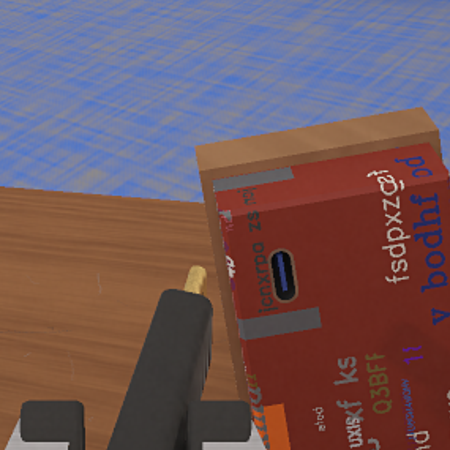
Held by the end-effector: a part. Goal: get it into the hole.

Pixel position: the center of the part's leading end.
(198, 287)
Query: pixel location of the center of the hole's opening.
(283, 275)
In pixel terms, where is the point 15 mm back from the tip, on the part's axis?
(172, 371)
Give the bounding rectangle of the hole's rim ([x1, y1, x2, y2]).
[270, 251, 295, 300]
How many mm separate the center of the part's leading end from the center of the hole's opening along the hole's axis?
15.3 mm
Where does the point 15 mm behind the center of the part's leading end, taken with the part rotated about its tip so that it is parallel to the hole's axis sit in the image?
(209, 360)
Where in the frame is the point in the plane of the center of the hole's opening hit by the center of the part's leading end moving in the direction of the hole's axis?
(189, 227)
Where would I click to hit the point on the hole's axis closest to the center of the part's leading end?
(301, 340)
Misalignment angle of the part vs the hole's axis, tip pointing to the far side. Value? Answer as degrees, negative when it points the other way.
-5
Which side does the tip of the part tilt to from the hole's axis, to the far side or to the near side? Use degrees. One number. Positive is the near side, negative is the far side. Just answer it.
5
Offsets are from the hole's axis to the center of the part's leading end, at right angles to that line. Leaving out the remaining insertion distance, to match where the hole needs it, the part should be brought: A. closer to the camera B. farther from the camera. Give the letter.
B
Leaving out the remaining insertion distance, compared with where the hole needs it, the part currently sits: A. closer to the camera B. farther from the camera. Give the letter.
A
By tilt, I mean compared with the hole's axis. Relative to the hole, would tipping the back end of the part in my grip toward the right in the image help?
Yes
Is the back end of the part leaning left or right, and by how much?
Left, 19°
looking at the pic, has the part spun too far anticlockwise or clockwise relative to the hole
clockwise
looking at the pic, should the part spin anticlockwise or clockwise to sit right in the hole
anticlockwise
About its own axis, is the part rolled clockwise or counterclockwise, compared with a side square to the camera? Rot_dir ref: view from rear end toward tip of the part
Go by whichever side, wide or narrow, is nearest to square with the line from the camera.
counterclockwise
